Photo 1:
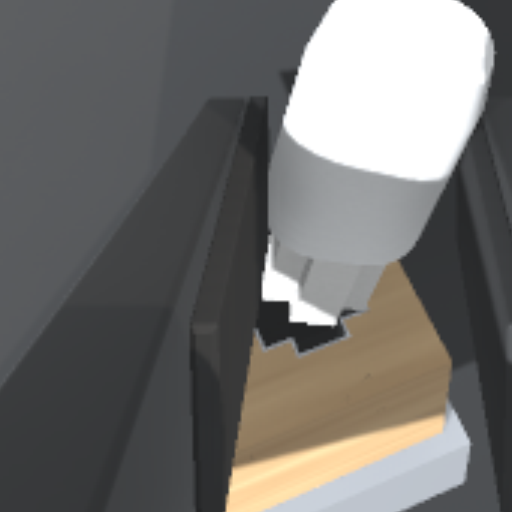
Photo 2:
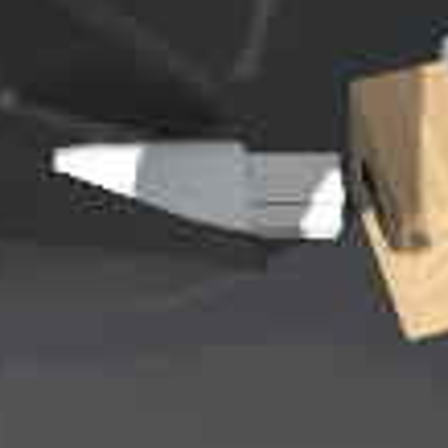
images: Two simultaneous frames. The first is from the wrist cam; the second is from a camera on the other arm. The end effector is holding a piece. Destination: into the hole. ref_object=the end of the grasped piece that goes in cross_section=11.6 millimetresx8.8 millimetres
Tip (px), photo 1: (313, 278)
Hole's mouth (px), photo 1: (304, 301)
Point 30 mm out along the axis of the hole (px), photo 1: (300, 136)
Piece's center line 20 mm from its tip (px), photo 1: (352, 183)
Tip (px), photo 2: (337, 195)
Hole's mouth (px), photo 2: (372, 195)
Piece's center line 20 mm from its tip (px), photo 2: (210, 197)
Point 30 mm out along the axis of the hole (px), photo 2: (186, 240)
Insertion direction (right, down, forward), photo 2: [0.96, -0.19, 0.21]
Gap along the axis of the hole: 5.5 mm
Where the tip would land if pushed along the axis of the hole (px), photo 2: (371, 187)
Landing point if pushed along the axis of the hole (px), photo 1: (313, 304)
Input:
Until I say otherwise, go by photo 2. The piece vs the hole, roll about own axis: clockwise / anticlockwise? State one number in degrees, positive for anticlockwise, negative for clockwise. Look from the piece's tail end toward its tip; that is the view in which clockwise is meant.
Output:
-24
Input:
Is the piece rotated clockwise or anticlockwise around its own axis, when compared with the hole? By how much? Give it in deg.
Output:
24° clockwise
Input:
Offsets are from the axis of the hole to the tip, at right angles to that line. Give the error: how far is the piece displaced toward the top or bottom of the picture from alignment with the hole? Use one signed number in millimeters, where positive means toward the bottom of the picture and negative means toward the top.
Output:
-1.2 mm
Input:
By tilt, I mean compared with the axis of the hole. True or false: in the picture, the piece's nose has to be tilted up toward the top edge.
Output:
True
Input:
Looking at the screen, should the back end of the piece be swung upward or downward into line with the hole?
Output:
downward
